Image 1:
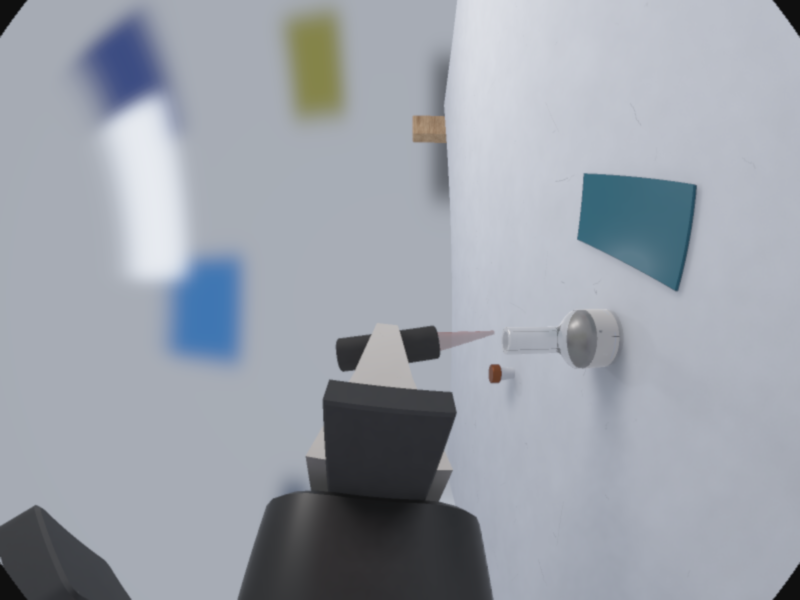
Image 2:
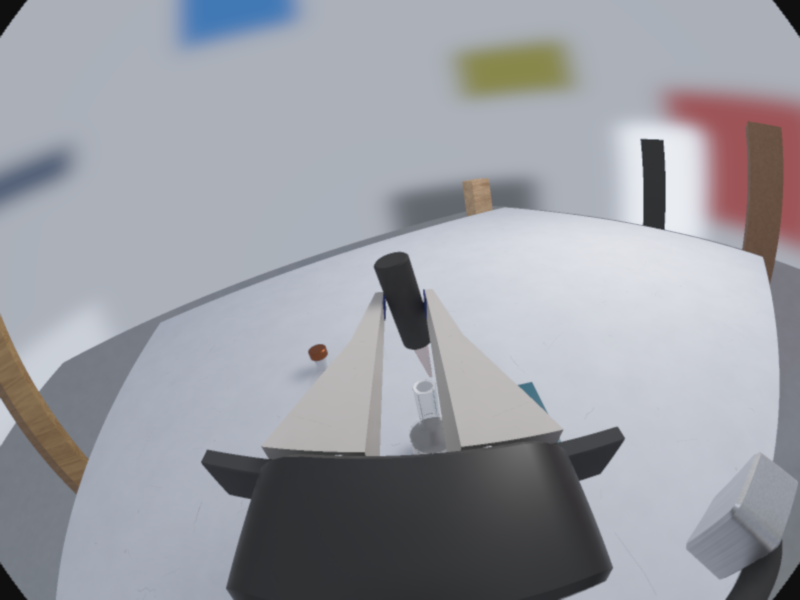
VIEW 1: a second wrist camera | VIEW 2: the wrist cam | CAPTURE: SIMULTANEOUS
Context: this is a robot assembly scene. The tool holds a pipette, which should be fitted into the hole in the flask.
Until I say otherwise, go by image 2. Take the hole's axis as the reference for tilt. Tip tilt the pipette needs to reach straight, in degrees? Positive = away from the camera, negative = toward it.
-7°
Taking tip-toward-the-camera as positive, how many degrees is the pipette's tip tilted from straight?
-7 degrees
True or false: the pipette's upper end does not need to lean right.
false
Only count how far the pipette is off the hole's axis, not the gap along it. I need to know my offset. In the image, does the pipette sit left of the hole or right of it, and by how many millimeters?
Right of it, 6.0 mm
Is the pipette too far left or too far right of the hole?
right
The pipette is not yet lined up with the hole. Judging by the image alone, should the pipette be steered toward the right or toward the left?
Toward the left
